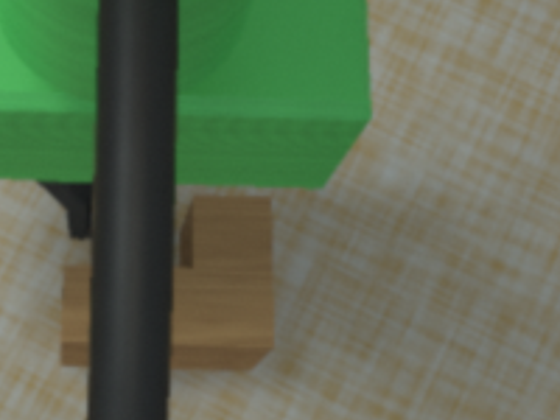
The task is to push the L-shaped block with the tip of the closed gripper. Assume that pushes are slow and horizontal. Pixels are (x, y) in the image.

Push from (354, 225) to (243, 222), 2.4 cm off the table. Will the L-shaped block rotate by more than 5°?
Yes

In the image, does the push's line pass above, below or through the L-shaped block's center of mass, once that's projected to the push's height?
Above it

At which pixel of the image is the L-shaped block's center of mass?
(178, 301)

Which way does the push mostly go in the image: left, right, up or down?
left
